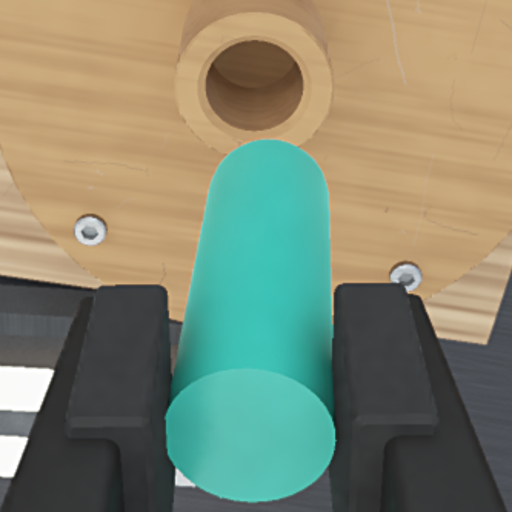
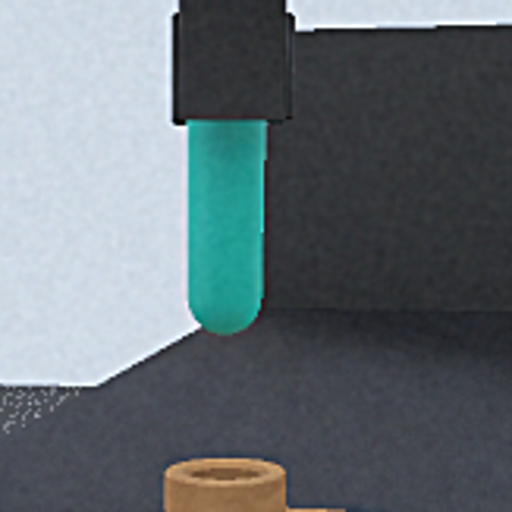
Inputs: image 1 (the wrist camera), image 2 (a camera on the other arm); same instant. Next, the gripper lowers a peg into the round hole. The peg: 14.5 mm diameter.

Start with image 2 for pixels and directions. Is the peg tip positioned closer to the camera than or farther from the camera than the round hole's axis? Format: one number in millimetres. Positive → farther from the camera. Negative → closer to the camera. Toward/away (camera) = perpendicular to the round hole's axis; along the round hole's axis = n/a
1.9
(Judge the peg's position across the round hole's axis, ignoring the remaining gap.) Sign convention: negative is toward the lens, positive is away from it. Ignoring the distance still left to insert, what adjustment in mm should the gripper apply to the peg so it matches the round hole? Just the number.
-1.9
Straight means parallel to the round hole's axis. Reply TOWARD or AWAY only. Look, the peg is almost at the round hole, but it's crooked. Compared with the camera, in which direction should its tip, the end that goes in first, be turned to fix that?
TOWARD
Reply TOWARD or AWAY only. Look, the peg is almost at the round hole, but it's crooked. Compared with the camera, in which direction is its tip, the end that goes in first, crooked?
AWAY
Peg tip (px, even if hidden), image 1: (270, 171)
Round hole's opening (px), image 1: (254, 89)
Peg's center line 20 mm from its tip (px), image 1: (263, 257)
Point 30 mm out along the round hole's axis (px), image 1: (256, 183)
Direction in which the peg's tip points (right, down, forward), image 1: [0.05, -0.43, 0.90]
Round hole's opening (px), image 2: (225, 470)
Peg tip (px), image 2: (223, 333)
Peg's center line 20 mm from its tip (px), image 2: (225, 229)
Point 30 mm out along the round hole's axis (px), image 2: (225, 319)
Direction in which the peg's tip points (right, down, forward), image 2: [-0.01, 0.94, 0.33]
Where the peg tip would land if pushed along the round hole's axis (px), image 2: (224, 468)
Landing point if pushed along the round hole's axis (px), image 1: (266, 88)
